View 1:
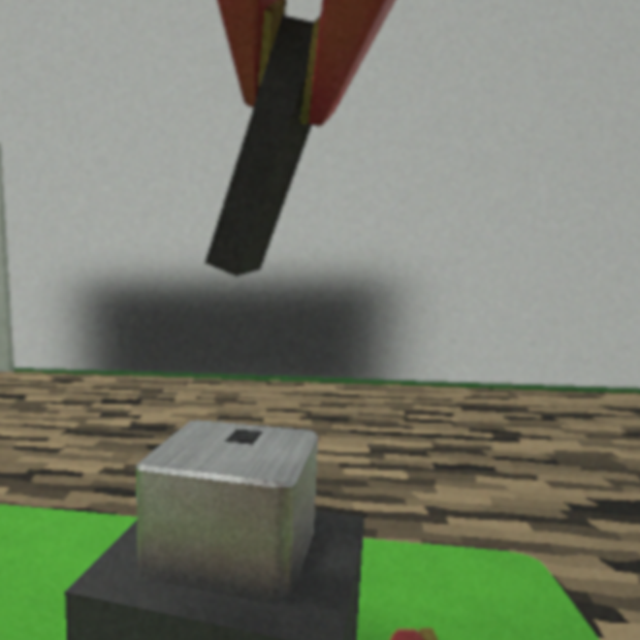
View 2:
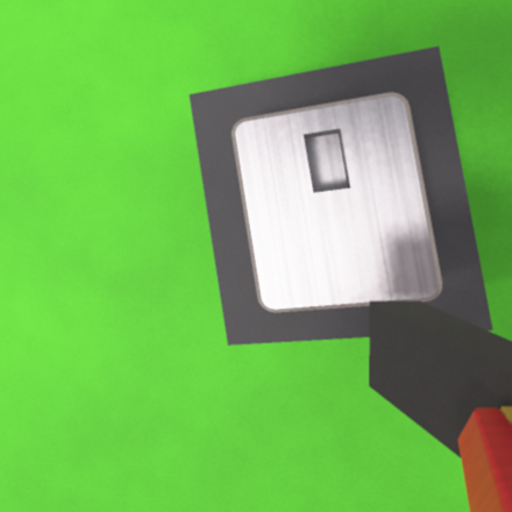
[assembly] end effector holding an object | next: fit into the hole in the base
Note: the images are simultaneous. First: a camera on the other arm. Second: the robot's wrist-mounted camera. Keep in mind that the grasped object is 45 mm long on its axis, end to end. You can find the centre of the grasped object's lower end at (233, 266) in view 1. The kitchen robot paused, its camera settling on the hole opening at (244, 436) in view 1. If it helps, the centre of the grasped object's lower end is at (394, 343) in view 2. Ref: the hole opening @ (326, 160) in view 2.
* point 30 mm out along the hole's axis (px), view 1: (246, 323)
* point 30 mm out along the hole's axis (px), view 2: (329, 154)
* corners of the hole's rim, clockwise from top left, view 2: (303, 134), (340, 128), (350, 188), (313, 193)
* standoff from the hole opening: 45 mm
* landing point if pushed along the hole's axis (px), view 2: (370, 297)
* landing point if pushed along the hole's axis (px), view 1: (229, 474)
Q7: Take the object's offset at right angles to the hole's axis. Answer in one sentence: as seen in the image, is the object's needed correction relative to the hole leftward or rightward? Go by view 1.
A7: Its needed correction is rightward.
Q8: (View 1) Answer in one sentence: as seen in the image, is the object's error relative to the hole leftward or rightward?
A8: Its error is leftward.
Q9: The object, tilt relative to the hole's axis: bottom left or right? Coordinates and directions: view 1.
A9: left
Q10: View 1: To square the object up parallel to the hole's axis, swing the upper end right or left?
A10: left
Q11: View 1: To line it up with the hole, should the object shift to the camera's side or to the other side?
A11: the other side
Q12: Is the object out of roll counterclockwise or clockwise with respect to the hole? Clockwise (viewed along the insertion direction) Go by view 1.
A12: clockwise
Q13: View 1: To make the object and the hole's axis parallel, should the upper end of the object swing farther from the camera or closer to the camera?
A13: farther
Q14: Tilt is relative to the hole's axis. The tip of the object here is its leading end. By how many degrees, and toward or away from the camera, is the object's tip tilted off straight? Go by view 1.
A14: 12 degrees, away from the camera.
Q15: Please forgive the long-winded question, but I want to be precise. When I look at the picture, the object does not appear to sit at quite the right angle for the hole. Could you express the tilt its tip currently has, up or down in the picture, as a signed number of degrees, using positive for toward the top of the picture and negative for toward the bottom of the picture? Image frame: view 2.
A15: +4°
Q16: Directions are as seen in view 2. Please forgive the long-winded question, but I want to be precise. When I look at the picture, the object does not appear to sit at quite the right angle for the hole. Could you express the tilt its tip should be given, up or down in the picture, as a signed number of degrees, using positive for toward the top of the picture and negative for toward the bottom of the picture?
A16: -4°
